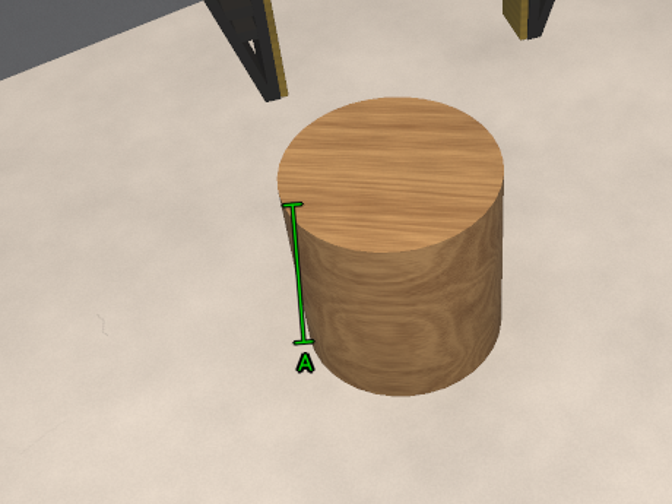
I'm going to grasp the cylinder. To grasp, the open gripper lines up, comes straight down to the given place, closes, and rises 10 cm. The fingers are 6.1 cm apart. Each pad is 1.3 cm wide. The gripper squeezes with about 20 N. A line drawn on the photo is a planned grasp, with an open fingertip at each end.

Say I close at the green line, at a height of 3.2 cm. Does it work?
No.
